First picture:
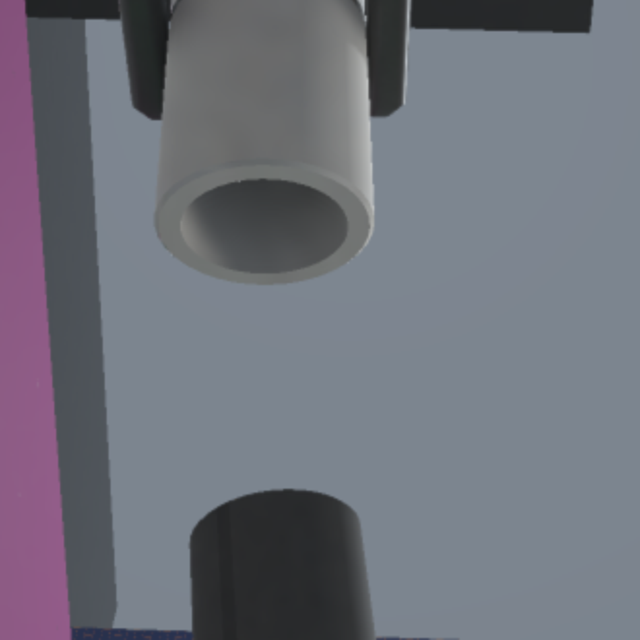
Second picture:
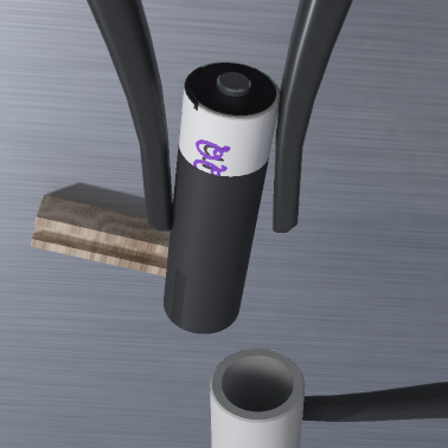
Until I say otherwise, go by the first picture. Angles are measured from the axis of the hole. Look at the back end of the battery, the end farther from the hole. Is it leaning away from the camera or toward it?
Toward it

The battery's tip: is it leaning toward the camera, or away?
away

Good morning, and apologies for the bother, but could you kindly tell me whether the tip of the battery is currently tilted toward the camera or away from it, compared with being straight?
Away

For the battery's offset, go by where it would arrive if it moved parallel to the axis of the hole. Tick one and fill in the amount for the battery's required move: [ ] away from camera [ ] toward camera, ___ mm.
Toward camera, 10.8 mm

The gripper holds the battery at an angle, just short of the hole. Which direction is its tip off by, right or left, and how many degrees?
Left, 5 degrees

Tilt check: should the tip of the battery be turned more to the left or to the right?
right

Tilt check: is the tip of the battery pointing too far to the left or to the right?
left

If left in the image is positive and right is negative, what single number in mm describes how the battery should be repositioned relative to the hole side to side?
+1.2 mm

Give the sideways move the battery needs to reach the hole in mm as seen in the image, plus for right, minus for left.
-1.2 mm

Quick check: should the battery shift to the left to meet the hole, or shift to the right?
It should shift to the left.
